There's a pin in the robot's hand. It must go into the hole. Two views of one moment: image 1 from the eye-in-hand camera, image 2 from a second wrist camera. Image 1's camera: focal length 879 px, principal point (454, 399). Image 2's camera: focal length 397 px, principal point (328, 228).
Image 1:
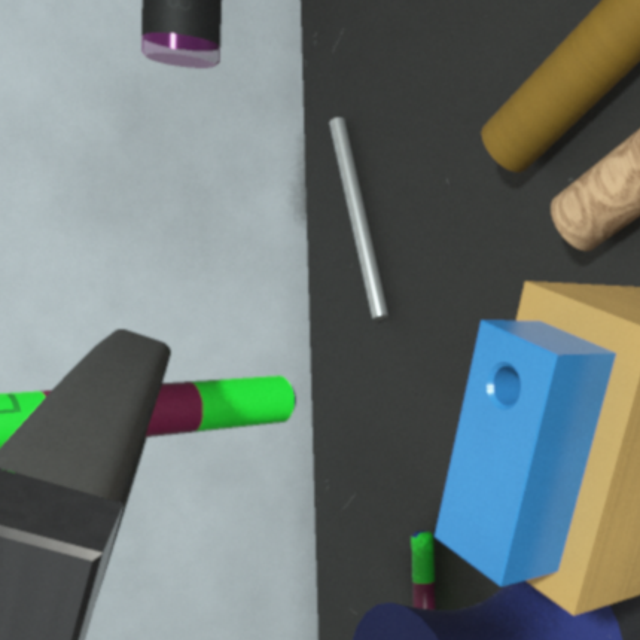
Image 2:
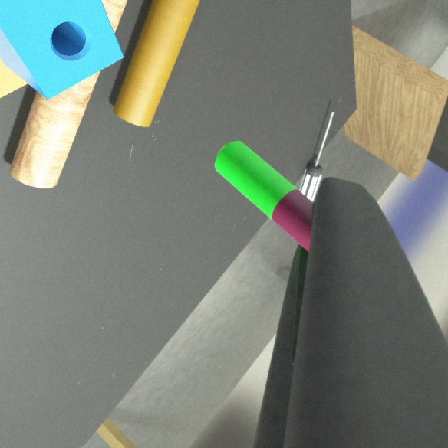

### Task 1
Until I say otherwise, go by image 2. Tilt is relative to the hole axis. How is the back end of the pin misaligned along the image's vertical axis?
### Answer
Tilted down
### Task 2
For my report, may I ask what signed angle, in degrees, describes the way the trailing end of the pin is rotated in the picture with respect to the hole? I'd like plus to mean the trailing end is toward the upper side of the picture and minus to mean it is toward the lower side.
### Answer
-4°
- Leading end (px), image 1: (286, 398)
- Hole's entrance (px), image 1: (503, 385)
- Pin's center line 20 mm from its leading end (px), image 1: (183, 407)
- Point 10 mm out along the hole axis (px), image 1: (469, 387)
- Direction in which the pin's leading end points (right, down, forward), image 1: [0.70, -0.07, 0.71]
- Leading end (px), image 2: (226, 153)
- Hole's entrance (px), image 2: (71, 40)
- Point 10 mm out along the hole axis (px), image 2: (97, 59)
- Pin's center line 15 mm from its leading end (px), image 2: (273, 194)
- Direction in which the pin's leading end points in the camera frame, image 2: [-0.74, -0.63, 0.25]
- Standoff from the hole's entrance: 54.0 mm
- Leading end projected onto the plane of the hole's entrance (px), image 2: (71, 40)
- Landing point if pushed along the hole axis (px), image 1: (503, 385)
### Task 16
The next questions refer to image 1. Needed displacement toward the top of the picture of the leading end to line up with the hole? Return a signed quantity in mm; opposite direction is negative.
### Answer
0.0
